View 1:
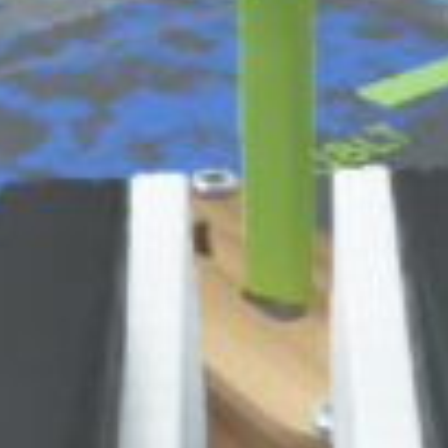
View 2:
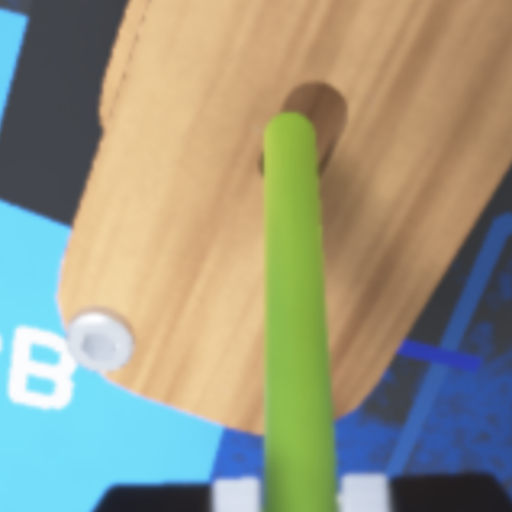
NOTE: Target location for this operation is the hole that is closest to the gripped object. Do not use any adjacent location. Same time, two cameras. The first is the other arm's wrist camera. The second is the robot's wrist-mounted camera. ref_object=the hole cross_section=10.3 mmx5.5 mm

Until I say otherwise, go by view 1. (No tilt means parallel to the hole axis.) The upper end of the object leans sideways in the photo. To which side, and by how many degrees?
Left, 3°
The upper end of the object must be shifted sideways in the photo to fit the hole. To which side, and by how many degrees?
Right, 3°
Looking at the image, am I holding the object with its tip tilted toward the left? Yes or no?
No
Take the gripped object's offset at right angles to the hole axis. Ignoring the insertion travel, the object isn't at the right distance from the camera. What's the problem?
It's too close to the camera.
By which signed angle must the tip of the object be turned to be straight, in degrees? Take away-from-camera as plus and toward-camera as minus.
+4°
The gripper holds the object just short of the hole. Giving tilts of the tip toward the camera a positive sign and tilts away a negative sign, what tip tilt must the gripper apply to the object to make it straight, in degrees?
-4°
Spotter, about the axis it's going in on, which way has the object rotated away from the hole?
Counterclockwise
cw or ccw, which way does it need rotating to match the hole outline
cw
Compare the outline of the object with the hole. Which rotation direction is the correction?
Clockwise
